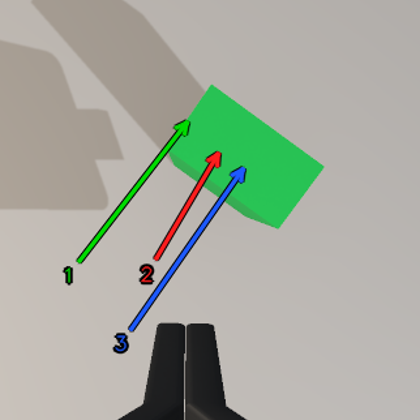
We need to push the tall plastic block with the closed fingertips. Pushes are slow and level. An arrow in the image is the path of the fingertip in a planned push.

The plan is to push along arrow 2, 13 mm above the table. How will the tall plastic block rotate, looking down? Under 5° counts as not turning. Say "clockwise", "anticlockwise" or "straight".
clockwise
